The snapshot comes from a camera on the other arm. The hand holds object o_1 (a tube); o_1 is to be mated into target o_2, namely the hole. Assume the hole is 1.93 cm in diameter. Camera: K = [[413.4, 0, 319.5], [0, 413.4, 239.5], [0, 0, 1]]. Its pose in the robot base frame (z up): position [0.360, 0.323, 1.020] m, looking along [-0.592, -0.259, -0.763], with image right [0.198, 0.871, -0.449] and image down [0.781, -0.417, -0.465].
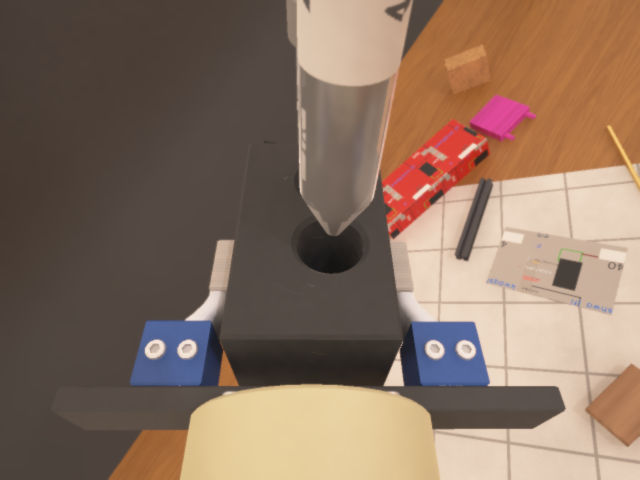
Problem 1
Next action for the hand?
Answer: Move the tube 1 mm to the left and 1 mm toward the viewer. Then slide it straight in.

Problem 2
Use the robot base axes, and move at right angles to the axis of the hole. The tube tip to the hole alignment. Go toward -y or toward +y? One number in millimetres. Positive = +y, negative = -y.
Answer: -1

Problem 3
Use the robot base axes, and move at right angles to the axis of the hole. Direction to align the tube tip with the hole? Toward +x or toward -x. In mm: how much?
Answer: 1 mm +x

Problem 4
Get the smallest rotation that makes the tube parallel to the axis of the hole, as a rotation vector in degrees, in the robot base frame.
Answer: [1, -1, 0]

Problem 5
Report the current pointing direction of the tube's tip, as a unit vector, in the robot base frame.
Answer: [-0.01, -0.48, -0.88]

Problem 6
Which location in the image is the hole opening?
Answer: [330, 242]

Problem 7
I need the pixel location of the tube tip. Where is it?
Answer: [333, 229]

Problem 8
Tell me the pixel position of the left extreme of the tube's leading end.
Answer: [325, 228]

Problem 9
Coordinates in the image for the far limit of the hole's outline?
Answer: [332, 216]

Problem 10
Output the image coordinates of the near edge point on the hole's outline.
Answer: [328, 270]

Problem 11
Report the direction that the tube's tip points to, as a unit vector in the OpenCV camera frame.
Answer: [-0.03, 0.60, 0.80]

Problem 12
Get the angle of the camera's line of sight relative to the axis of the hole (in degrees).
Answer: 37

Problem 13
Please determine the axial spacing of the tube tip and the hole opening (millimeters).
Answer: 4

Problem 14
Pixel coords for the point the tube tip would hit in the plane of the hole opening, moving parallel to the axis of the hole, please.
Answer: [332, 239]

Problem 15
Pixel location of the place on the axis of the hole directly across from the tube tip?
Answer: [330, 232]

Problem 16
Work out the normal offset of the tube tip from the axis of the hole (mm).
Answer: 1
